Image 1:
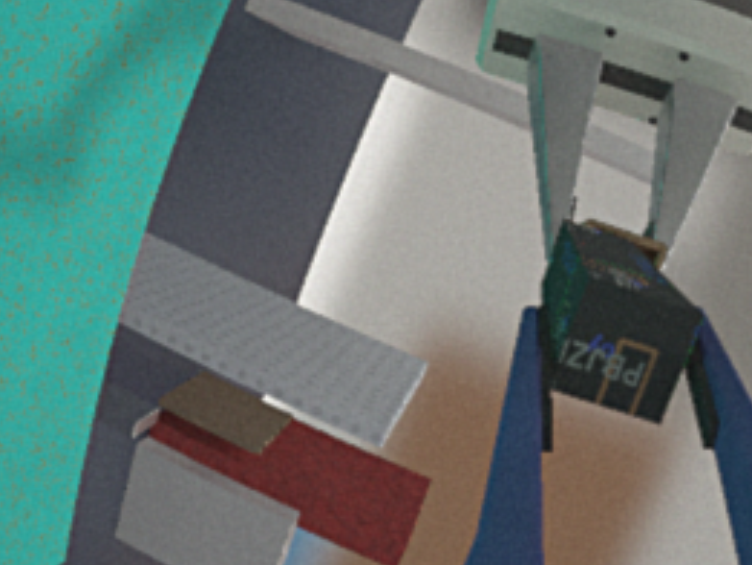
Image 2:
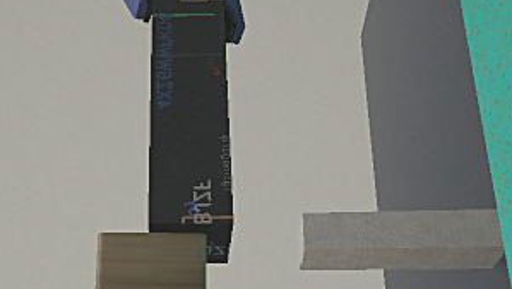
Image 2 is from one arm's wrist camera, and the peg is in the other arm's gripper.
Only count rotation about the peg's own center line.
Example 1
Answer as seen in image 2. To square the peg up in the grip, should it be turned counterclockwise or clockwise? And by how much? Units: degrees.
clockwise, 18.9 degrees

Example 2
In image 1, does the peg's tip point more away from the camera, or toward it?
away
